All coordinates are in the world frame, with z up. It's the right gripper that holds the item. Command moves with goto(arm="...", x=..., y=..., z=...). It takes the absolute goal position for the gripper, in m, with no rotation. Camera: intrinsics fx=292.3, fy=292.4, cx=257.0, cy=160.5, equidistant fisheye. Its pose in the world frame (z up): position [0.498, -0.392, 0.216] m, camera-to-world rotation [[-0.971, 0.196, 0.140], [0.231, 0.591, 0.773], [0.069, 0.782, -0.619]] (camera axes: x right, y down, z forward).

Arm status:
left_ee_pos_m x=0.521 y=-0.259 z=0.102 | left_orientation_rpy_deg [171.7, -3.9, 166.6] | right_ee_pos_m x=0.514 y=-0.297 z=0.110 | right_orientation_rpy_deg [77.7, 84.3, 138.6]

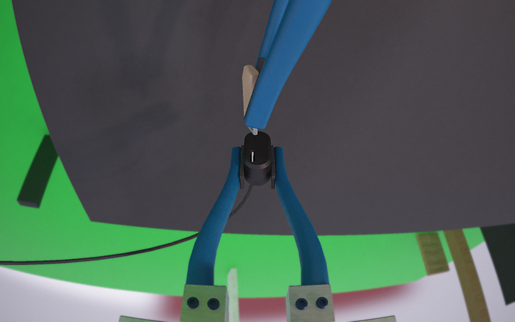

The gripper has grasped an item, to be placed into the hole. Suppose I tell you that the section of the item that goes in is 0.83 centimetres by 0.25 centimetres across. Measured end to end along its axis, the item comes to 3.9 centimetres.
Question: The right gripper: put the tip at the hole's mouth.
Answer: goto(arm="right", x=0.517, y=-0.287, z=0.119)
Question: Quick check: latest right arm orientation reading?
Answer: [77.7, 84.3, 138.6]
